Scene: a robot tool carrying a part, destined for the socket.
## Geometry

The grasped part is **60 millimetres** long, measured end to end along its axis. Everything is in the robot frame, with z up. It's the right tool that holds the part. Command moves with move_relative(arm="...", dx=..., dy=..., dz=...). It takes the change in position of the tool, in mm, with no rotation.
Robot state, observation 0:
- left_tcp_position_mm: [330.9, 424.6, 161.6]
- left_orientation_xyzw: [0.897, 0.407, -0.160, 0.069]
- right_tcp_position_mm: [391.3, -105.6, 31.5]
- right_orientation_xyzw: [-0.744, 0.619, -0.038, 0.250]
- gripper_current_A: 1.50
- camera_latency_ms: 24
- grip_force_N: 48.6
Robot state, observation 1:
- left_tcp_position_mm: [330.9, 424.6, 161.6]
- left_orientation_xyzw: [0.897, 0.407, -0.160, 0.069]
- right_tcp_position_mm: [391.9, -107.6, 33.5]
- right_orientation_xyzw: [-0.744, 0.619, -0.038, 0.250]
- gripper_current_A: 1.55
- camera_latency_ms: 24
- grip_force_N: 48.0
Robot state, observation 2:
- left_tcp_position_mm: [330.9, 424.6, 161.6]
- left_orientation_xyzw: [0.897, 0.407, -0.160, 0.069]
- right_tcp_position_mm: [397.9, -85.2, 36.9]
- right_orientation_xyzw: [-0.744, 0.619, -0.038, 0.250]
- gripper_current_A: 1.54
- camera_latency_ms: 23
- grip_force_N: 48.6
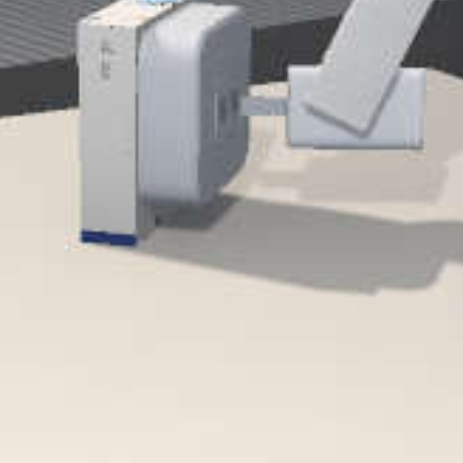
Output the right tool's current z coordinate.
36.9
